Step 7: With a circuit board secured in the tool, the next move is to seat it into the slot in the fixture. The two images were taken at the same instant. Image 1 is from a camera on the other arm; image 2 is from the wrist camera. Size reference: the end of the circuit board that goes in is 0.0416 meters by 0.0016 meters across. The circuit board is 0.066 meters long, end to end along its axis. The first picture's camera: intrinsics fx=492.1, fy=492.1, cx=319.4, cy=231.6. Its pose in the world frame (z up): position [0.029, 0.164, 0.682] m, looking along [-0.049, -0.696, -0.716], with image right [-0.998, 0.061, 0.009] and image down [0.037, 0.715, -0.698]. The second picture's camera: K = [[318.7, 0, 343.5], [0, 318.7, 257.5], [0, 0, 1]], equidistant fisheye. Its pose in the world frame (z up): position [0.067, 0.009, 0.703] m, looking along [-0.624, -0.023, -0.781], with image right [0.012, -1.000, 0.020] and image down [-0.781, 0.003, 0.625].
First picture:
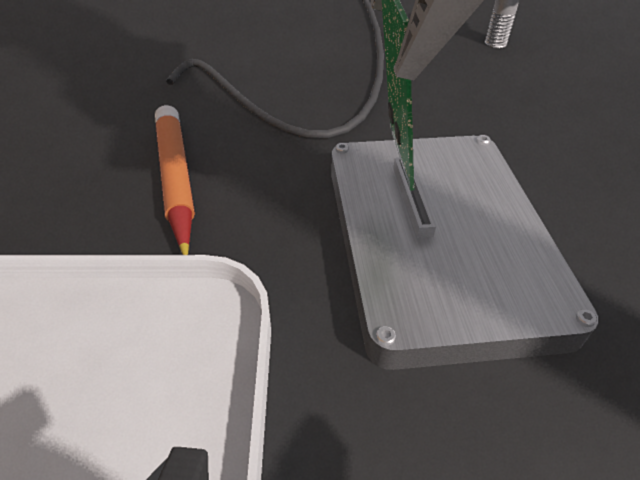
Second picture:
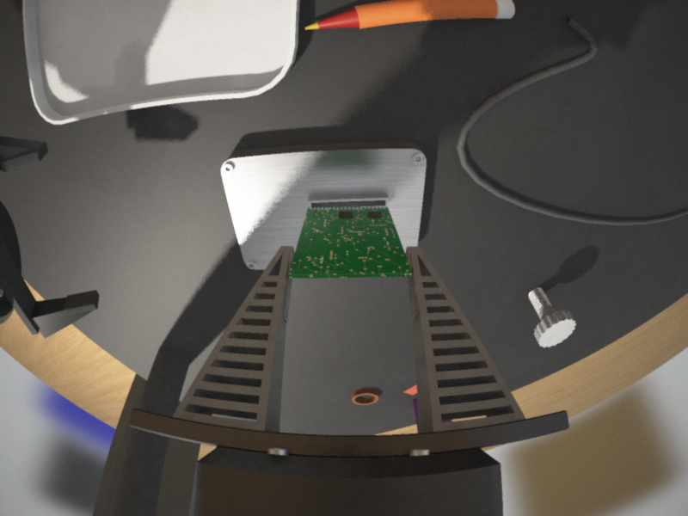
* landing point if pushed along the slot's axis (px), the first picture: (396, 191)
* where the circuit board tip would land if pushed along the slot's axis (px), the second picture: (346, 191)
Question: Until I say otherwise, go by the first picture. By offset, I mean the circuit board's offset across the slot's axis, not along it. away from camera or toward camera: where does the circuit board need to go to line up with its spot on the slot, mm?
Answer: away from camera, 3.4 mm
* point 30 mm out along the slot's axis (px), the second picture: (350, 232)
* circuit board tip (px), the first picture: (401, 157)
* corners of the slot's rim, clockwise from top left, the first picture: (398, 159), (406, 159), (431, 224), (422, 224)
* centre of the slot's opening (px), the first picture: (413, 189)
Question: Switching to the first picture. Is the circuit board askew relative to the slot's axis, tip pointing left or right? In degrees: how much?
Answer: right, 9 deg
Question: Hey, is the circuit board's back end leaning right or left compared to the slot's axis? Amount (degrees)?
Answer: left, 9 deg
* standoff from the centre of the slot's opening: 19.0 mm
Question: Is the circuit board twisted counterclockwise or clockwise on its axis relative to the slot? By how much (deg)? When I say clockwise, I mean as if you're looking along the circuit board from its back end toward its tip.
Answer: clockwise, 1 deg
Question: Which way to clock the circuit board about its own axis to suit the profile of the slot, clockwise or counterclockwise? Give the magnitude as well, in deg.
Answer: counterclockwise, 1 deg
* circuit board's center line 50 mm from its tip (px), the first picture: (395, 41)
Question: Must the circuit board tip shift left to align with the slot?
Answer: no
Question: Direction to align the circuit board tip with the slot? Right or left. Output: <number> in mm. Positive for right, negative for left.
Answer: 7.5
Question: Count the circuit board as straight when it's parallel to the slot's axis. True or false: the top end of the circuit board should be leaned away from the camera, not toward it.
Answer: True
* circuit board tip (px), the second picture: (347, 208)
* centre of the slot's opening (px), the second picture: (348, 204)
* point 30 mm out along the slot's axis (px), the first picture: (424, 132)
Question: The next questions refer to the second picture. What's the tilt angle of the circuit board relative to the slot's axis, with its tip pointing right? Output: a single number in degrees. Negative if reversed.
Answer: 0
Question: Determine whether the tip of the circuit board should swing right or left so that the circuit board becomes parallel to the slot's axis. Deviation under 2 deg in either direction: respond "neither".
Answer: neither
